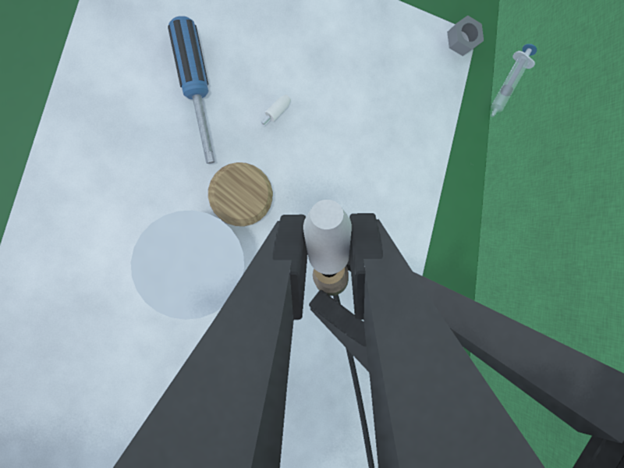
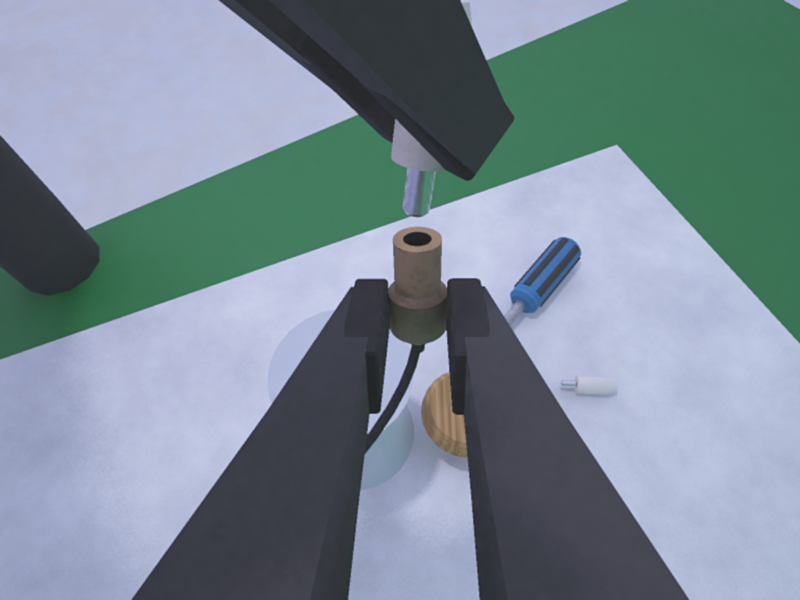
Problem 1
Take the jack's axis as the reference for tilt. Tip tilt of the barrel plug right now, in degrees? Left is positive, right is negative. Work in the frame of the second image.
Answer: +8°
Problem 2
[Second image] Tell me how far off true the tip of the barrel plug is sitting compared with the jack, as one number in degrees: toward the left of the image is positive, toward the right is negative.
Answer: 8°
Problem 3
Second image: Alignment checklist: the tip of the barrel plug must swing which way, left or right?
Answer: right
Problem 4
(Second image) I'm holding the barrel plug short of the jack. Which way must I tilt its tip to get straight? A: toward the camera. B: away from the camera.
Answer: B
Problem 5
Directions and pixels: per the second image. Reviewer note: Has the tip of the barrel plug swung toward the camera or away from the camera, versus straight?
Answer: The tip has swung 5° toward the camera.
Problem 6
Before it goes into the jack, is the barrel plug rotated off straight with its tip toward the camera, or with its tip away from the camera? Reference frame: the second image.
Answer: It's rotated with its tip toward the camera.
